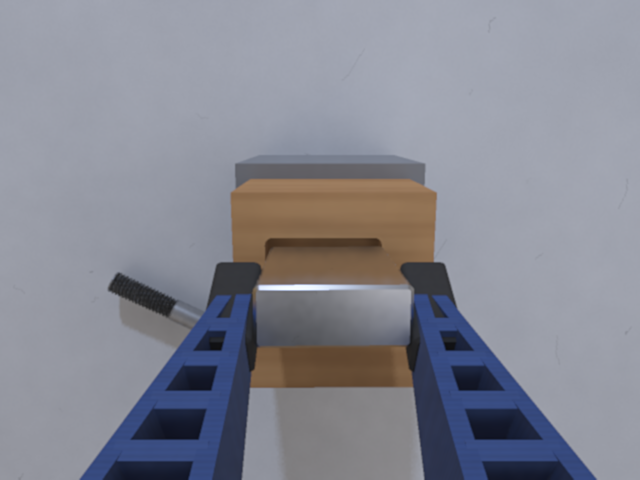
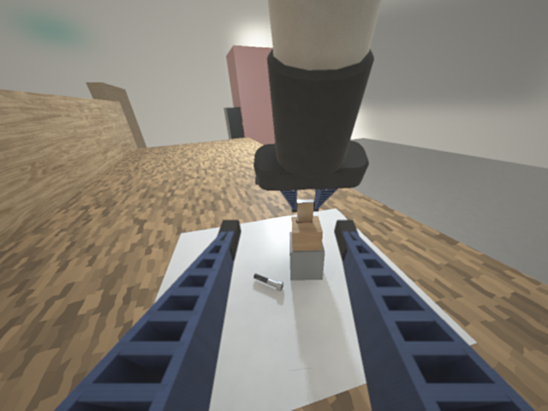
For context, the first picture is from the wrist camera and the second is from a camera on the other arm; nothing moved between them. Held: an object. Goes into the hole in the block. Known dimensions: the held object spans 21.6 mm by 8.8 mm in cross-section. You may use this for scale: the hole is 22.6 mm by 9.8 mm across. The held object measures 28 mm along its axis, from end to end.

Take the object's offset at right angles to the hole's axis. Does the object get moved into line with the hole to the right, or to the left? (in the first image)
left

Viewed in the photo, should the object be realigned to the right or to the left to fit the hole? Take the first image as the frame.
Left

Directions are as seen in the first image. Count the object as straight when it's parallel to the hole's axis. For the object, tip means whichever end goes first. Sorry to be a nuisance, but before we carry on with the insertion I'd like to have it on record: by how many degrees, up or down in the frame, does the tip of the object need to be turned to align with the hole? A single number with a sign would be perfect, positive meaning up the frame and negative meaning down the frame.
+2°

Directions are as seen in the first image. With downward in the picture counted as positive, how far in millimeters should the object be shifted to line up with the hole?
-0.6 mm
